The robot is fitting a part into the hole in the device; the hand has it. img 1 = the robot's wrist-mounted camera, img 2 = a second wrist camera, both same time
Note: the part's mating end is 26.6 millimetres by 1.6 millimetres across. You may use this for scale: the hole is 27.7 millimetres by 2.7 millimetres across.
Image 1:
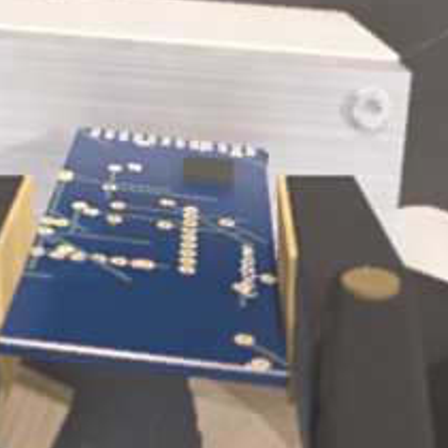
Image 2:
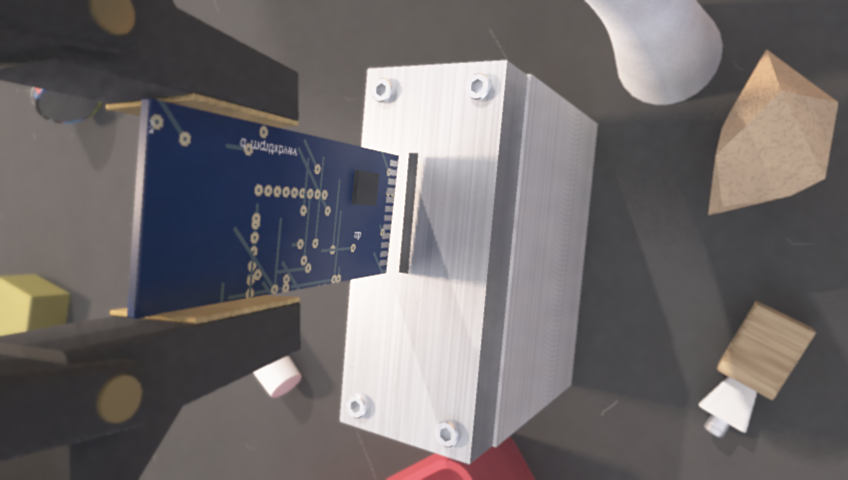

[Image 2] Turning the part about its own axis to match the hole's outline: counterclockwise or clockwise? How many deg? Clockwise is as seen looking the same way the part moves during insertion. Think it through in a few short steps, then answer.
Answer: Across its tip, its midline runs from (383, 272) to (396, 155)
Matched to the hole, that would run from (385, 273) to (394, 155)
So it's rolled about 2° clockwise
Final answer: counterclockwise, 2°
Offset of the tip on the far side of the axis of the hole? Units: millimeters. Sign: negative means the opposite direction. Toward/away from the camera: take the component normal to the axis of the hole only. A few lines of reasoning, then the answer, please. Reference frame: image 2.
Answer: Image 2: tip at (390, 214), hole at (408, 213)
Image 1: tip at (170, 142), hole at (174, 153)
Let g be the gap along the axis, d the offset away from image 2's camera, and s the offset downward in image 2
s ≈ 0.6 mm
In image 2 it looks 4.1 mm out along the axis: 0.52 g + 0.85 d = 4.1
In image 1 it looks -1.5 mm out along the axis: 0.22 g - 0.98 d - 0.02 s = -1.5
Solving: g = 4.0 mm, d = 2.4 mm
Final answer: 2.4
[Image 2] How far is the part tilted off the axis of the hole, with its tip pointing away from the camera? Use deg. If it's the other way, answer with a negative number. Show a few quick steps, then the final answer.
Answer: If it were straight, the part would be seen about 33° from end-on
It's seen about 28° from end-on
Its back end leans 33 - 28 = 5° closer to the camera, so its tip points farther from the camera
Final answer: 5
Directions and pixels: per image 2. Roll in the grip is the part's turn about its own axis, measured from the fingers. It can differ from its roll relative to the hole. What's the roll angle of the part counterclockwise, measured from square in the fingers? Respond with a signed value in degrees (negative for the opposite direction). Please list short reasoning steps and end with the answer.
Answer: Across its tip, its midline runs from (383, 272) to (396, 155)
Square in the fingers, that would run from (390, 273) to (389, 155)
So it's rolled about 7° clockwise
Final answer: -7
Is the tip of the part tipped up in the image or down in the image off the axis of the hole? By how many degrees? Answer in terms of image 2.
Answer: up, 1°
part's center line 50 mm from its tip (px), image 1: (151, 292)
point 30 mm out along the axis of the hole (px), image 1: (171, 208)
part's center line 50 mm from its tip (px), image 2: (228, 211)
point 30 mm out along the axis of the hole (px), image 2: (322, 207)
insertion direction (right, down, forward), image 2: [0.50, 0.00, 0.87]
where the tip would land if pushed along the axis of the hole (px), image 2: (399, 215)
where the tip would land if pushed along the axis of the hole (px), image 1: (171, 136)
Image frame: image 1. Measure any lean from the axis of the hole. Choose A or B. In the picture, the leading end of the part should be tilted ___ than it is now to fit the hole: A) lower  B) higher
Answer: A
